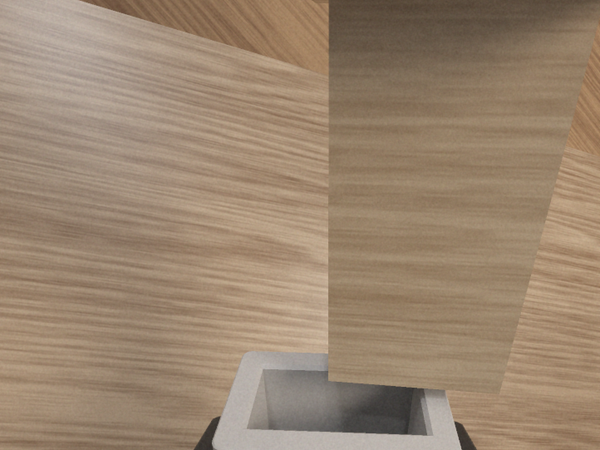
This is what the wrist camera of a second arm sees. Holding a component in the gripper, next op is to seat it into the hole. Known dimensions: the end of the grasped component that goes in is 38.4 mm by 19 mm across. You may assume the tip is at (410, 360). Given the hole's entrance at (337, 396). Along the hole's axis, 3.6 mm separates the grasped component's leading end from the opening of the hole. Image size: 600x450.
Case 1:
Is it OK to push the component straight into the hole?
Not yet. Roll the component 4° anticlockwise, as seen from its rear end. Move the component 16.6 mm to the left and 10.9 mm toward the viewer. Then guide it straight in.
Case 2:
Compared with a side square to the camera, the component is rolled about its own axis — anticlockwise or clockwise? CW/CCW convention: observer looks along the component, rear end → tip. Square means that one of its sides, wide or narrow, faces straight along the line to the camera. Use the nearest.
Anticlockwise
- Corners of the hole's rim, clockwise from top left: (262, 366), (415, 370), (427, 432), (246, 425)
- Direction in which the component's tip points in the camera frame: [0.00, 0.87, 0.49]
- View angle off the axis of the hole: 46°
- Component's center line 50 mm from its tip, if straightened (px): (435, 152)
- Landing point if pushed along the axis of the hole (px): (408, 371)
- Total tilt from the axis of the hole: 0°
